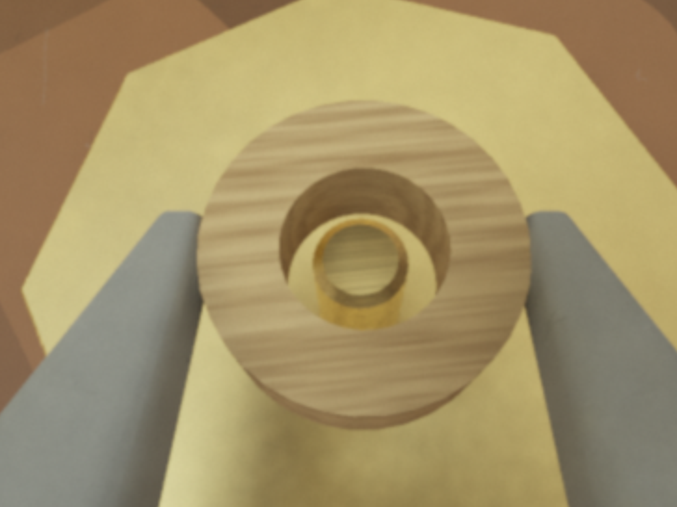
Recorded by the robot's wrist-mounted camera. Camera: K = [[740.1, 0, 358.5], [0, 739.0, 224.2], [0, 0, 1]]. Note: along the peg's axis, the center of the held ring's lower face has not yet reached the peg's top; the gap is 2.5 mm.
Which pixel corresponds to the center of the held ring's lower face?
(362, 282)

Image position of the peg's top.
(360, 258)

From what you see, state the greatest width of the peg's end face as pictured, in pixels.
76 px

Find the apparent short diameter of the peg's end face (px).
70 px

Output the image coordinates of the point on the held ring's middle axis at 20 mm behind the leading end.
(364, 245)

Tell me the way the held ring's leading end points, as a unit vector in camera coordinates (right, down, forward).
[-0.02, 0.36, 0.93]

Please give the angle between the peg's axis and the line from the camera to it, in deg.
21 degrees

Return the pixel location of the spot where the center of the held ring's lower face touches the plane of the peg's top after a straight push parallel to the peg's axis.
(362, 287)

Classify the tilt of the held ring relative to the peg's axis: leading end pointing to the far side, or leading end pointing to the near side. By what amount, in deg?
far side, 2 degrees

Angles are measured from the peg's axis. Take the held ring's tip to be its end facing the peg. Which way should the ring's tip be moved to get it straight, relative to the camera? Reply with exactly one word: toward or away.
toward

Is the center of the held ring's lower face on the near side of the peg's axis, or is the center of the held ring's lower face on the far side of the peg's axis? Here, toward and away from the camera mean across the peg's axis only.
near side
